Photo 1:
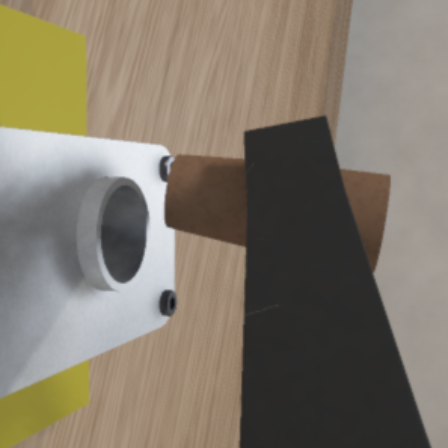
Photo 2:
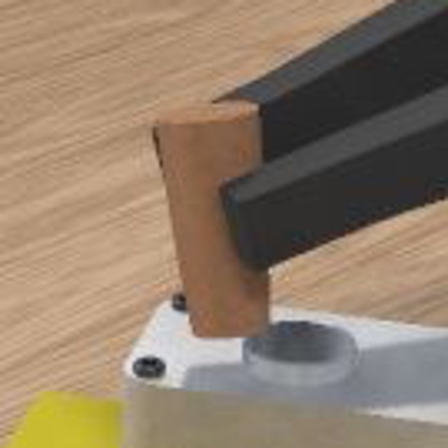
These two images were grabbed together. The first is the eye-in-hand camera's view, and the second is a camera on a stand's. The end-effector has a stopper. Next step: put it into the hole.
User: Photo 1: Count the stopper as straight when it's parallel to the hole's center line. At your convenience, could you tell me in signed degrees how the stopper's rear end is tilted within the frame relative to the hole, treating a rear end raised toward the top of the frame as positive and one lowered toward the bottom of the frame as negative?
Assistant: -8°
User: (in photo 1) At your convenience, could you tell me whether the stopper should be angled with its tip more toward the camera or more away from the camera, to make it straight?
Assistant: Away
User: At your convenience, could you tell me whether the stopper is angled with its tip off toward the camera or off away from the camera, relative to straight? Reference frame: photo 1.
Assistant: Toward
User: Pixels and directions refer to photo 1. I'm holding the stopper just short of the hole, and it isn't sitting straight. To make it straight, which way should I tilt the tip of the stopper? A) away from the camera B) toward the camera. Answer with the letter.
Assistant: A
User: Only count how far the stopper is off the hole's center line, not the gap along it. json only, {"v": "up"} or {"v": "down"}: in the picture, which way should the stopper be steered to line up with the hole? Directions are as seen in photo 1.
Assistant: {"v": "down"}
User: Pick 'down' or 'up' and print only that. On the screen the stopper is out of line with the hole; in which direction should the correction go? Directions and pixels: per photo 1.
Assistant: down
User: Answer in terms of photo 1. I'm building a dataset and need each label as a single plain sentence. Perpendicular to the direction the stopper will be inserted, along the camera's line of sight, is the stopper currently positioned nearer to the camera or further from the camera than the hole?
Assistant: It is positioned further from the camera.
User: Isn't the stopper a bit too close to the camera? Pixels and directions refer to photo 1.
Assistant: No
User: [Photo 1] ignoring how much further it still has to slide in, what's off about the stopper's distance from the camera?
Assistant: it's too far
